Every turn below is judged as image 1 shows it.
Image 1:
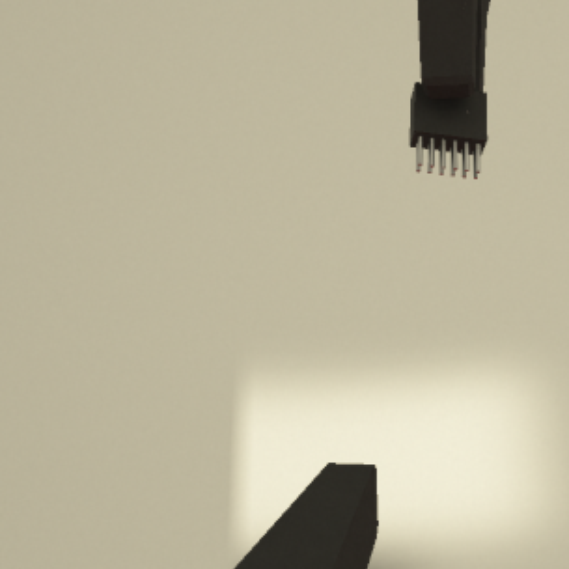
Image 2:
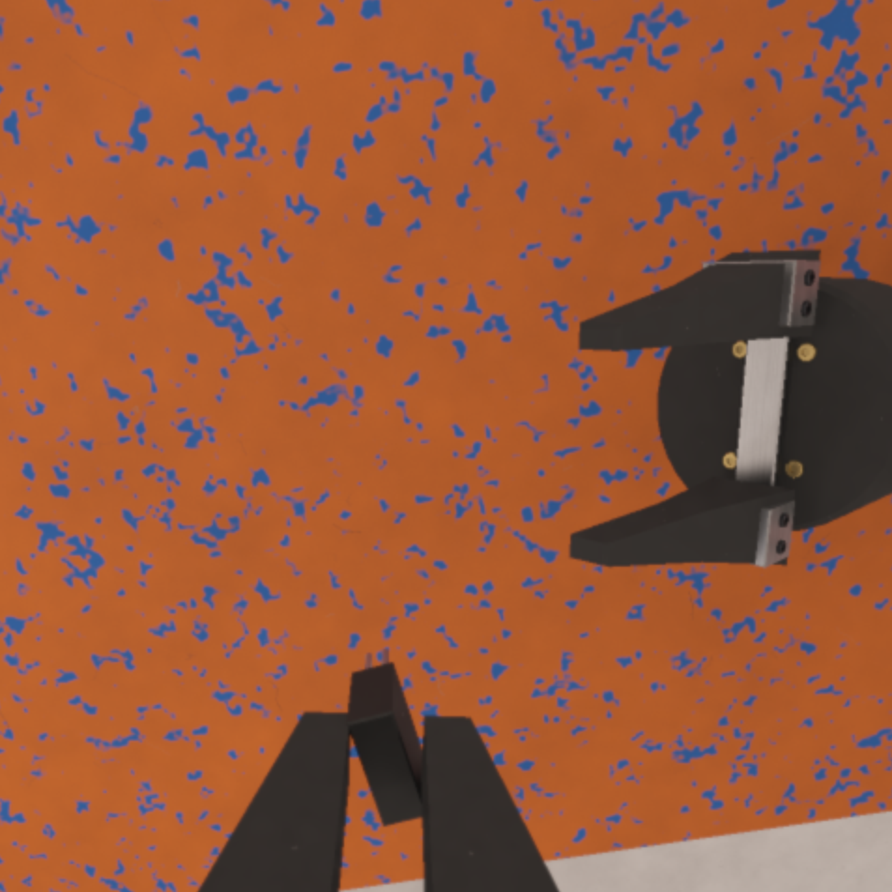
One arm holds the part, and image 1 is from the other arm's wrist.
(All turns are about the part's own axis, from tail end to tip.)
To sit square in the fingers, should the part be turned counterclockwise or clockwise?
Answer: counterclockwise
